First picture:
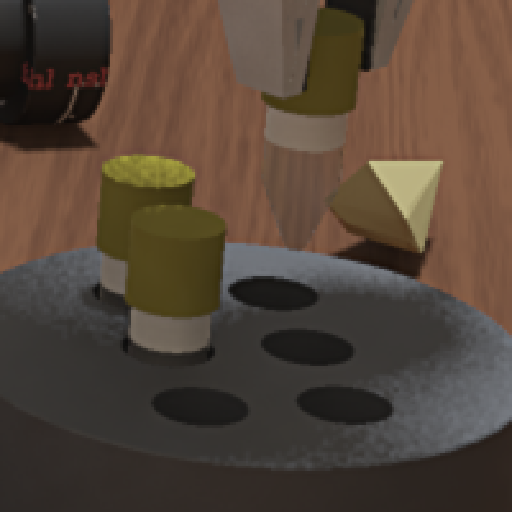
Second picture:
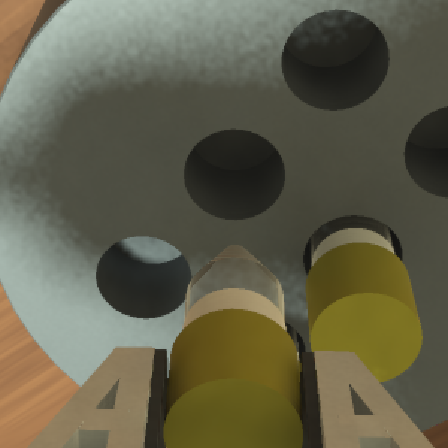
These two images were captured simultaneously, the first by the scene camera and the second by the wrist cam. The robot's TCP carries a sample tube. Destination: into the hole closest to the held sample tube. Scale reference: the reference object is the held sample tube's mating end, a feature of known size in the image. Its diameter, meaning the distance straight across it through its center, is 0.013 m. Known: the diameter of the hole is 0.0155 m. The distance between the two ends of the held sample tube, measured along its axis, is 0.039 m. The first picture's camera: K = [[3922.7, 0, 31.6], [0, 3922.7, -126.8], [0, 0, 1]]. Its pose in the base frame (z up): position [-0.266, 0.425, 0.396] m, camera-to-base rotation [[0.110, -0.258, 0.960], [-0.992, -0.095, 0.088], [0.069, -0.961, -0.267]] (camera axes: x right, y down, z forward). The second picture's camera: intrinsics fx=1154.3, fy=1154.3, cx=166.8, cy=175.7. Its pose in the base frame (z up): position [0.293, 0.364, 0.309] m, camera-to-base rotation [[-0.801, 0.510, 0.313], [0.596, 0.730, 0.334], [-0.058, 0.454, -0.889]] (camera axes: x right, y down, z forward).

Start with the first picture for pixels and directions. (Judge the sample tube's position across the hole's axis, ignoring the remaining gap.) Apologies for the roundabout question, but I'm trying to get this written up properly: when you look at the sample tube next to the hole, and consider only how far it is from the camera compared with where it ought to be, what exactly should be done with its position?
Move it closer to the camera

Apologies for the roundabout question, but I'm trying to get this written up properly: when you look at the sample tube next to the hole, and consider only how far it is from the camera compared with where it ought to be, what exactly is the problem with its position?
It's too far from the camera

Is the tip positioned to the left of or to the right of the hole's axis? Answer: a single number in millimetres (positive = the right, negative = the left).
-4

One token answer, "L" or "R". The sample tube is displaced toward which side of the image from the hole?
L
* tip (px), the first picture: (294, 247)
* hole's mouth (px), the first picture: (307, 347)
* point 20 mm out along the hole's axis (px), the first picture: (318, 233)
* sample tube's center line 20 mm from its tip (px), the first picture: (305, 133)
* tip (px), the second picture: (235, 254)
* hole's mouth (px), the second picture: (234, 175)
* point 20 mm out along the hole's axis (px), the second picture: (233, 241)
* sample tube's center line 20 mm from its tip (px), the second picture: (234, 335)
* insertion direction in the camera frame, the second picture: [0.06, -0.45, 0.89]
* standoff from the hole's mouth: 16 mm
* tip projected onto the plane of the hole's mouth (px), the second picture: (235, 200)
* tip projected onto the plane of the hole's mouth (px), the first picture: (286, 339)
